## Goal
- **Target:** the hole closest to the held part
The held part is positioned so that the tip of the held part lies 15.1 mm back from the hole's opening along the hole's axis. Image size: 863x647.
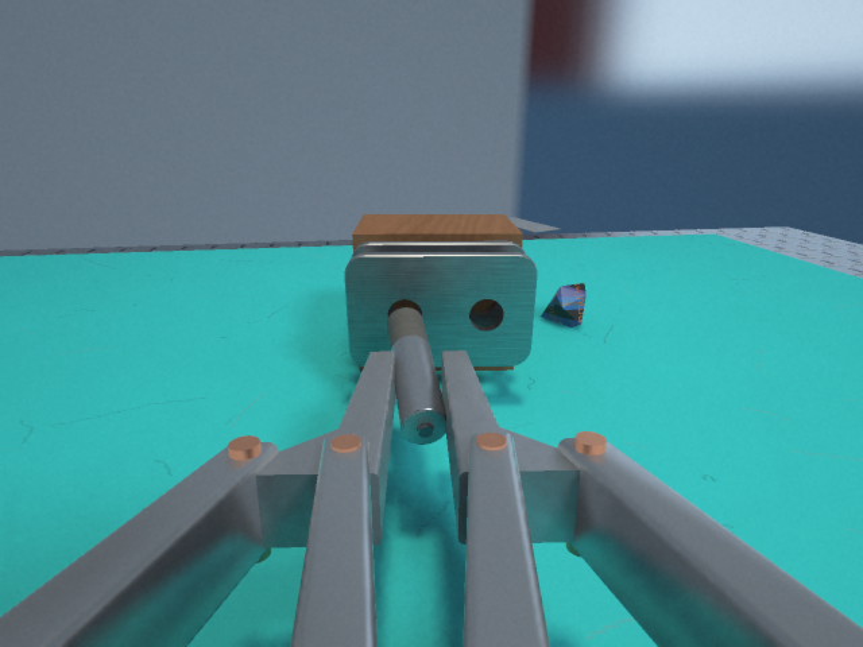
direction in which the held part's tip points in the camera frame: [-0.14, -0.52, 0.84]

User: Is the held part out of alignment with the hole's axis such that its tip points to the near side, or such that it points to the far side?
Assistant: near side

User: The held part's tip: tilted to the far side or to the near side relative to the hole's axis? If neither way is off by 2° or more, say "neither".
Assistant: near side
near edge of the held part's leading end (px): (406, 307)
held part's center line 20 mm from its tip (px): (412, 363)

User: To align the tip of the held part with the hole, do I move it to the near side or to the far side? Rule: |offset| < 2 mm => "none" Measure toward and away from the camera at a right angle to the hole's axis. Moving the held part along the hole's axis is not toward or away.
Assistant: far side

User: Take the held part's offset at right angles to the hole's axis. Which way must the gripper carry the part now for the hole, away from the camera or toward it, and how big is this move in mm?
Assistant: Away from the camera, 4 mm.
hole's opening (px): (405, 315)

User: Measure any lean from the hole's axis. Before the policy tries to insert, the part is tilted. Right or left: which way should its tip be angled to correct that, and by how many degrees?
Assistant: Right, 7 degrees
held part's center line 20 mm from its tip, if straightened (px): (403, 351)
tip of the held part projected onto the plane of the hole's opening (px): (406, 305)
